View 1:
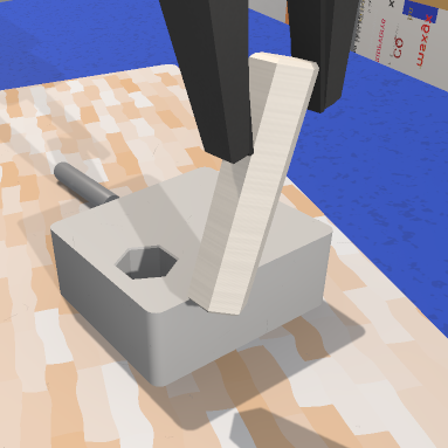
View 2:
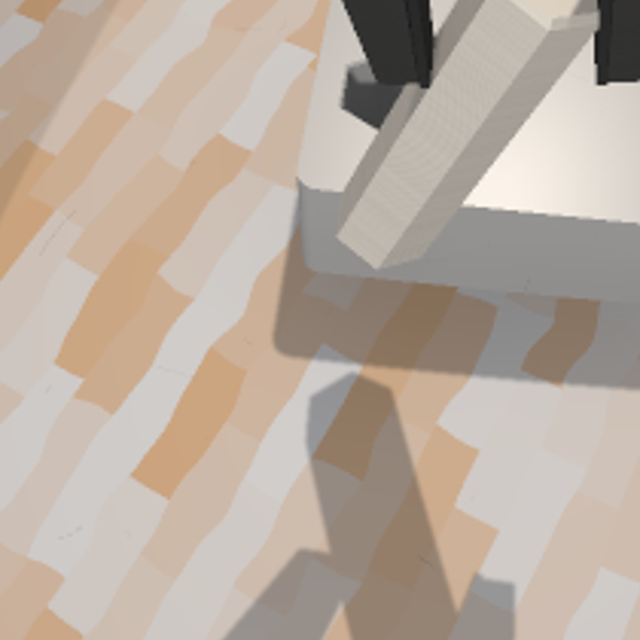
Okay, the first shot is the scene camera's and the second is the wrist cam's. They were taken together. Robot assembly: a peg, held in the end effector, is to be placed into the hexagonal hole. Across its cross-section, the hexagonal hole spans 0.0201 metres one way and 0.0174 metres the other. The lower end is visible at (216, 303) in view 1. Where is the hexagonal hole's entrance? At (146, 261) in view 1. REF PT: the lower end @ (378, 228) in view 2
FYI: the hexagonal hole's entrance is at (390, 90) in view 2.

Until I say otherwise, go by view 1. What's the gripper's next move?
Tilt the peg's upper end 14 degrees left and 11 degrees toward the camera, pivoting on its lower end. Shift the peg 21 mm left and 25 mm away from the camera. Then slide it straight in.
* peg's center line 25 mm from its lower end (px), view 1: (239, 221)
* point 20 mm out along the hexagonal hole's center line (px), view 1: (143, 207)
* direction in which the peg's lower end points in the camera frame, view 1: [-0.15, 0.89, 0.43]
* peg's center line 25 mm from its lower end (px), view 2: (431, 151)
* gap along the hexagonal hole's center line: 2 mm
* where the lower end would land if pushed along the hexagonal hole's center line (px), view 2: (378, 235)
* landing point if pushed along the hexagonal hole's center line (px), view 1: (216, 309)
